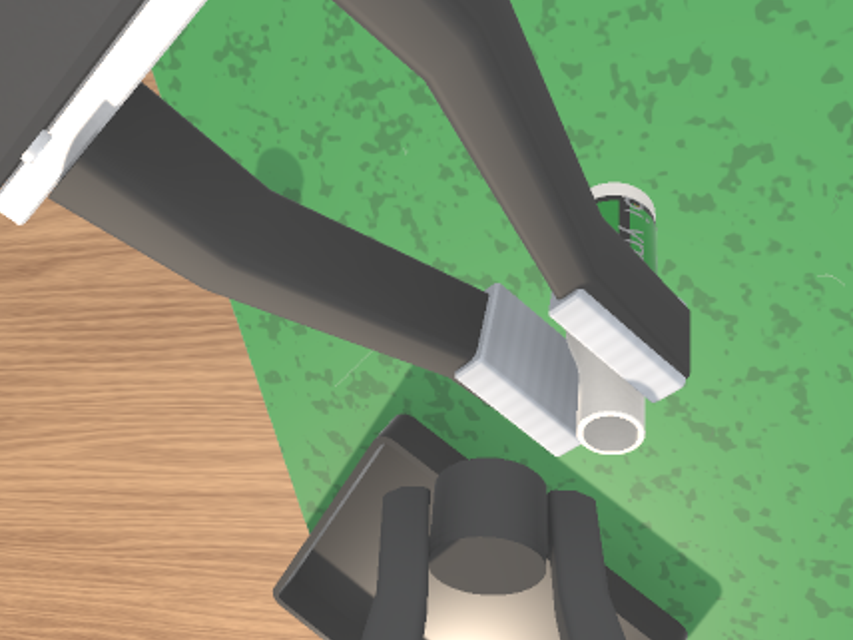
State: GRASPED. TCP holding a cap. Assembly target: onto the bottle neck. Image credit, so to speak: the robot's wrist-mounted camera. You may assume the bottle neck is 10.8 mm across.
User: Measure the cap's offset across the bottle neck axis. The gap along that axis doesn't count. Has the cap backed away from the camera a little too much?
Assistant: No
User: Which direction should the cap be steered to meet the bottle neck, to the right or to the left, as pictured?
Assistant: It should be steered to the right.
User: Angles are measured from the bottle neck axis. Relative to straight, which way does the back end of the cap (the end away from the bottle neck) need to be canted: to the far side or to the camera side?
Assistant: Camera side
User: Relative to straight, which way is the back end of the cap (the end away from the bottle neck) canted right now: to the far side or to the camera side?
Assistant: Far side
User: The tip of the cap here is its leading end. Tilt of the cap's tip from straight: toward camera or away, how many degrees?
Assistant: Toward, 4°
